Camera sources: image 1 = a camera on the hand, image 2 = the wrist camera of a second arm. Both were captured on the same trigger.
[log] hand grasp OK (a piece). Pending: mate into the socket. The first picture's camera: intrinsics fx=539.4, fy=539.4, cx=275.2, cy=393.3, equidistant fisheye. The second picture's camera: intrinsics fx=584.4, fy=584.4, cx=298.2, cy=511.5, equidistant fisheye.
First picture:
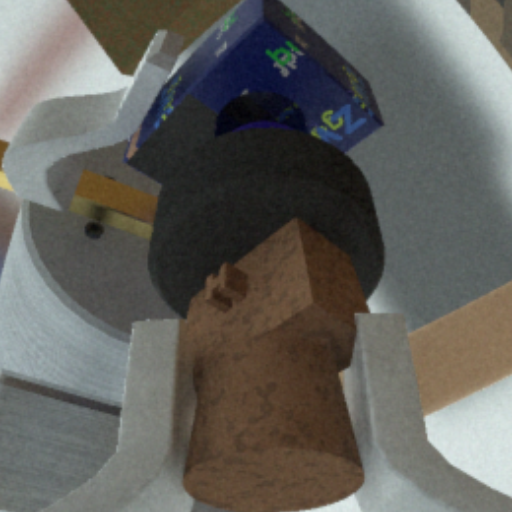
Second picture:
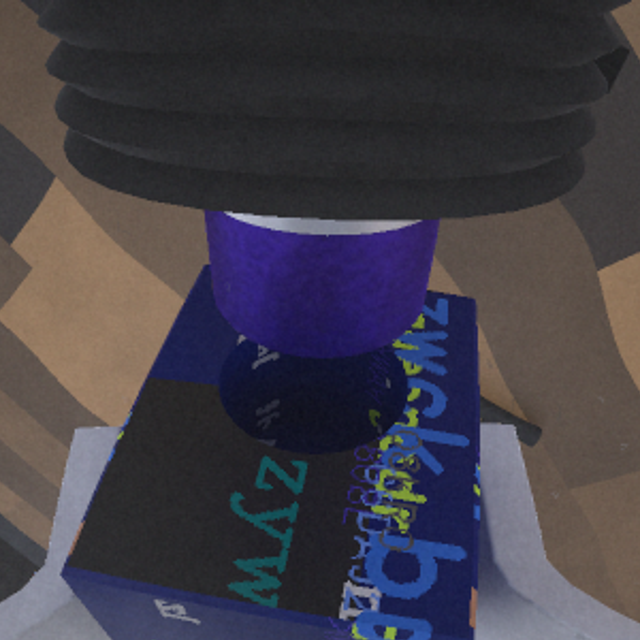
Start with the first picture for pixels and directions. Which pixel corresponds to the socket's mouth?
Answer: [261, 131]
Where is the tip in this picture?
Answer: [263, 159]
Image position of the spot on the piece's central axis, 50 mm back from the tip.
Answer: [271, 404]
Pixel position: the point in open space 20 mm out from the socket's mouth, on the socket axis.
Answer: [262, 193]
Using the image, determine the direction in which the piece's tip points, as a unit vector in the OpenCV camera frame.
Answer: [-0.03, -0.86, 0.51]
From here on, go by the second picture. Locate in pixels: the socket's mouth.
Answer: [314, 378]
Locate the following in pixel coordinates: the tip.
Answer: [319, 291]
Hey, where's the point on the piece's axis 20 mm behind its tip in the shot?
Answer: [327, 55]
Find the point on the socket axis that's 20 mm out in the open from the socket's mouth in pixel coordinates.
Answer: [320, 188]
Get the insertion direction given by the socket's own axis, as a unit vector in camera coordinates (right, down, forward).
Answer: [-0.01, 0.53, 0.85]
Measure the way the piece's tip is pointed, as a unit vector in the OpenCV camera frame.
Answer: [-0.01, 0.53, 0.85]
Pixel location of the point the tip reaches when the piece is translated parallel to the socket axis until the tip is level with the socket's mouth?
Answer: [315, 376]
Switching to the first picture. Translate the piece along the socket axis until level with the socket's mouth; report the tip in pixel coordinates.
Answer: [262, 130]
